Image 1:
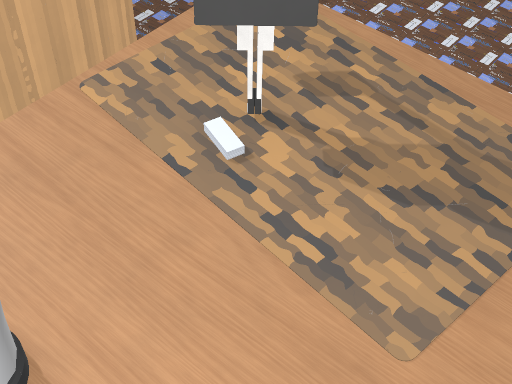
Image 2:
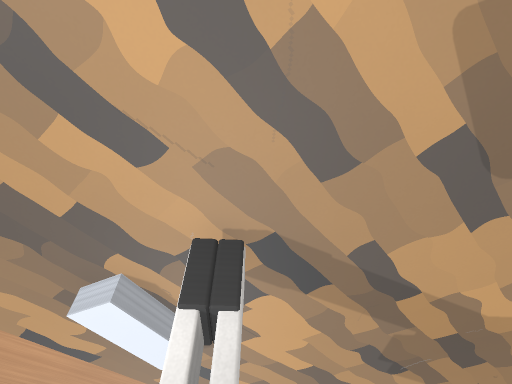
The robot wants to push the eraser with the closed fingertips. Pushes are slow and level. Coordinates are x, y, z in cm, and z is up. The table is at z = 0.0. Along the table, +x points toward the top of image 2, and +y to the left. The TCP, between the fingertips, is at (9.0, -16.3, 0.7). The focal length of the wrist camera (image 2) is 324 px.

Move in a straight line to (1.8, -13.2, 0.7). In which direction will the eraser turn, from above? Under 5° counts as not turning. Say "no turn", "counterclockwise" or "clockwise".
clockwise

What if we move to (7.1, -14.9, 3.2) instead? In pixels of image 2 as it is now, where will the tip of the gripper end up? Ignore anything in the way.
(168, 367)
